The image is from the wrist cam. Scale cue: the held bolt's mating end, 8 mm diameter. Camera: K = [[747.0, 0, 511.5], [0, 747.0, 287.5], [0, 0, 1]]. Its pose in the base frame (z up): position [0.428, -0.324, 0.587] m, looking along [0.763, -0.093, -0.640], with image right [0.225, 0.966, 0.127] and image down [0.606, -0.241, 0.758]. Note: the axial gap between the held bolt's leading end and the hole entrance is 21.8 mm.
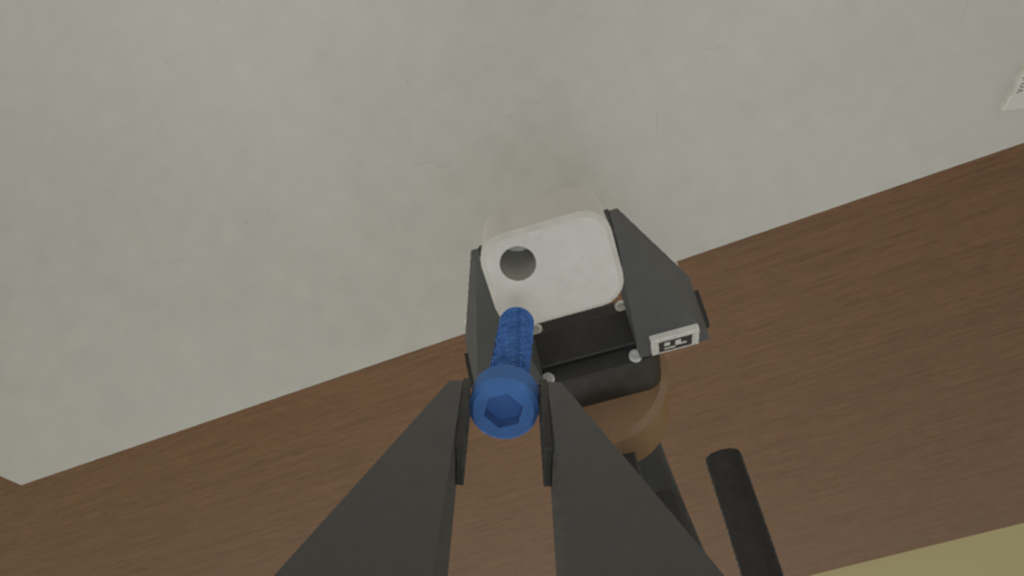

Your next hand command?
Tilt the held bolt's back end 4 deg to the right, pivoting on its tip. Move the held bolt 1 mm to the right and 6 mm nearer to the camera. Then push it straight in.
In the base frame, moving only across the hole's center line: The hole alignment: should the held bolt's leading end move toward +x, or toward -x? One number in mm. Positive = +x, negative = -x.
-5
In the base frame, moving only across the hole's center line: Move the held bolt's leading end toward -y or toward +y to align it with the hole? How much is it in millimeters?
+y, 2 mm
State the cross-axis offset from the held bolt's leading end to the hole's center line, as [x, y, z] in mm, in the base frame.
[-5.1, 2.0, -2.9]
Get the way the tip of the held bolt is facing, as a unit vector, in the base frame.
[0.51, 0.06, -0.86]
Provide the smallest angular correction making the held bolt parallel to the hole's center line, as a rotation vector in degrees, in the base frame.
[-3, 2, -2]
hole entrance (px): [517, 263]
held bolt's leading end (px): [517, 322]
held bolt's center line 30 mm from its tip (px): [507, 385]
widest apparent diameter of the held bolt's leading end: 34 px
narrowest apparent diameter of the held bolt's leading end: 31 px
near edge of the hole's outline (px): [517, 246]
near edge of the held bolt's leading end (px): [516, 306]
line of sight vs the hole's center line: 20 deg
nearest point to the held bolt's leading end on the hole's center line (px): [518, 296]
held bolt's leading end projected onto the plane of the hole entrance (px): [516, 286]
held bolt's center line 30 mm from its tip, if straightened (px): [518, 387]
